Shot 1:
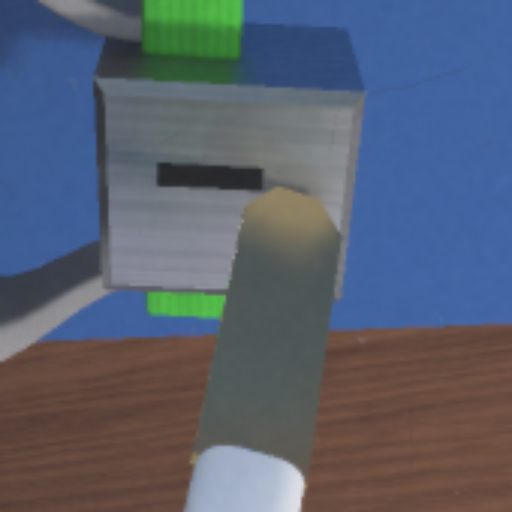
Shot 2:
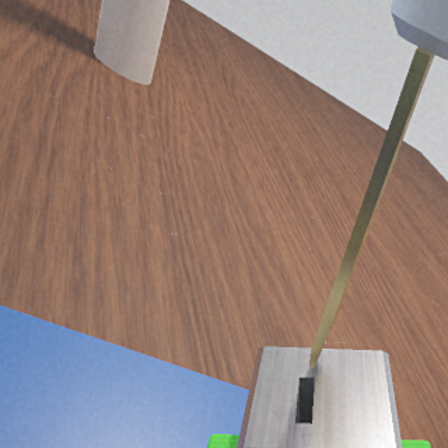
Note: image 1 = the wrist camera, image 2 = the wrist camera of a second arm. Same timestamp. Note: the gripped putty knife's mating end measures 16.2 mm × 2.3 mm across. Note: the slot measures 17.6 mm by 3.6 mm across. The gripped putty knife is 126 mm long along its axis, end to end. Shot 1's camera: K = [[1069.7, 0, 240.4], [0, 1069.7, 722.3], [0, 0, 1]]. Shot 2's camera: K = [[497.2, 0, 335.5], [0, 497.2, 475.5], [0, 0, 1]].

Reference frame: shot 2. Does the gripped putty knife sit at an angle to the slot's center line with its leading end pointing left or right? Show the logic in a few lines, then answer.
Leading end at (314, 359)
50 mm back along its center line: (399, 126)
If it were straight, that would be at (319, 99)
The difference has a component of 78.5 px right
At about 5.95 px/mm, that's 78.5 / 5.95 = 13.2 mm
Its tail end leans asin(13.2 / 50) = 15° that way, so its leading end points left
So: left
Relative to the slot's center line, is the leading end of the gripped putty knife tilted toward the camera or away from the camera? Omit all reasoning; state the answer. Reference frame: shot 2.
away
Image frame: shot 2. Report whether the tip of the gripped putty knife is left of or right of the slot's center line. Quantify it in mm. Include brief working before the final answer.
Leading end at (314, 359), slot at (305, 399)
Gap along the axis ≈ 1.5 mm
Pushed straight in, it lands at (314, 364)
Its miss has a component of 8.9 px right
Scale that way ≈ 4.33 px/mm
Offset = 8.9 / 4.33 = 2.1 mm
So: right, 2.1 mm
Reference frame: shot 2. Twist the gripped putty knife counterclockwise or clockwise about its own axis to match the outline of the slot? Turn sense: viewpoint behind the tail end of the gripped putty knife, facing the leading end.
counterclockwise
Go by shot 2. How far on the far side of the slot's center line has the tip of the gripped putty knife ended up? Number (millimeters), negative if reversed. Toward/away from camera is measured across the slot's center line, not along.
14.4
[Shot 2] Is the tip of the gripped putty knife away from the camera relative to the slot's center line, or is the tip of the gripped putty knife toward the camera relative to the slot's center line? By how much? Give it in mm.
away, 14.4 mm
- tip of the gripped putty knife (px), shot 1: (297, 195)
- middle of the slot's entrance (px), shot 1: (210, 177)
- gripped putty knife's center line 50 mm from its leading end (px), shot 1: (258, 416)
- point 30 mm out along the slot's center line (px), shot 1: (207, 251)
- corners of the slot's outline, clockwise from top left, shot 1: (156, 162), (264, 168), (262, 191), (156, 185)
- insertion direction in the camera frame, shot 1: [-0.01, -0.72, 0.70]
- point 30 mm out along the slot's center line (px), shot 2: (305, 260)
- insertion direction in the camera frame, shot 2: [-0.04, 0.72, 0.69]
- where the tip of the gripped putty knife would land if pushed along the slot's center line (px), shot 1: (297, 192)
